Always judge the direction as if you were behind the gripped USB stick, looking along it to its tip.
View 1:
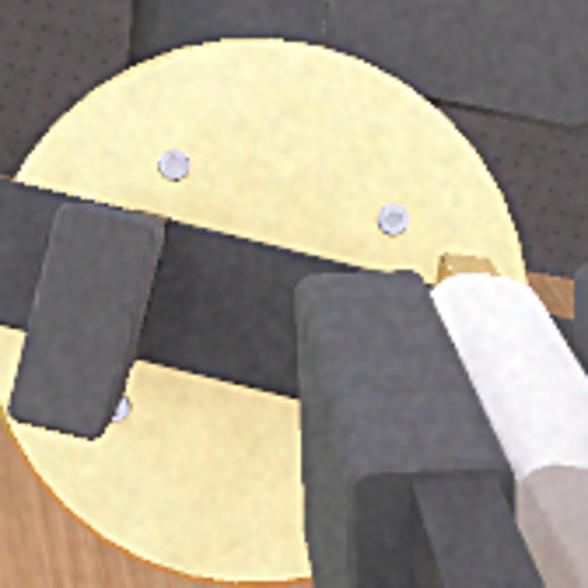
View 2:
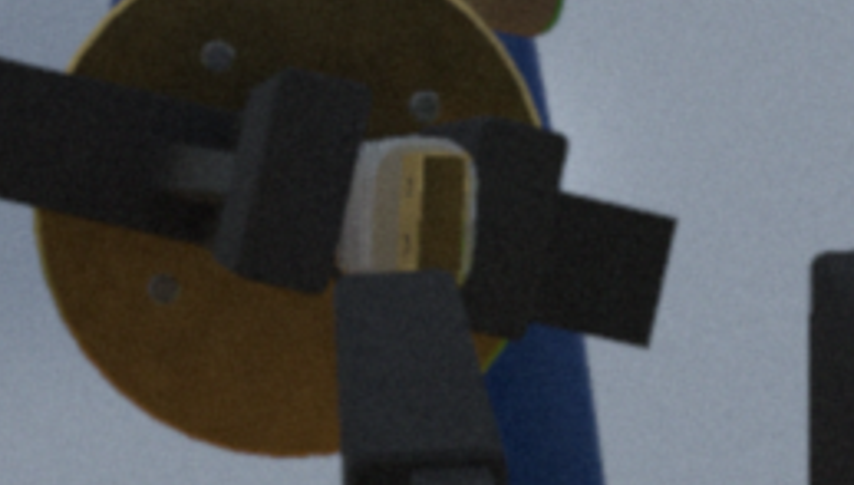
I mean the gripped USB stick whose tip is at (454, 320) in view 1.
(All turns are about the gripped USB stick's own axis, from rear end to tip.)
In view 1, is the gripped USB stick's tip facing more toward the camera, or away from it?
Away

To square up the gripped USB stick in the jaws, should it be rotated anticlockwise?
Yes

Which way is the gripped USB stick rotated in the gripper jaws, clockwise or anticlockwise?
Clockwise
